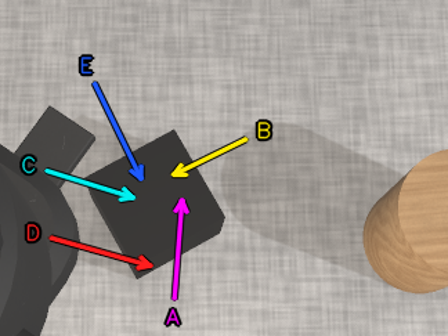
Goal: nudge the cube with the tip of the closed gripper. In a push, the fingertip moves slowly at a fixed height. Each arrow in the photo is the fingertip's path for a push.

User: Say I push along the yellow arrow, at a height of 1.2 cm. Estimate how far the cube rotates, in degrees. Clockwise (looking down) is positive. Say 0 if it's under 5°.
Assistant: -24

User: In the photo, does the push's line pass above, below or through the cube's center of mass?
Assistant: Above it

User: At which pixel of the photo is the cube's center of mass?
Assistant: (155, 206)

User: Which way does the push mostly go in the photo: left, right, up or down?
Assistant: left
